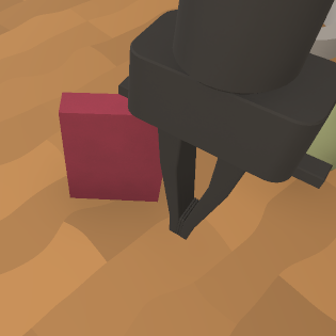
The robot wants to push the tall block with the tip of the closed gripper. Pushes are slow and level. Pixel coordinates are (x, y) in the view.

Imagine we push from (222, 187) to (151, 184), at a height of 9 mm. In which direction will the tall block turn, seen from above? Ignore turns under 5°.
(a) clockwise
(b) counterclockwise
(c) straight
c
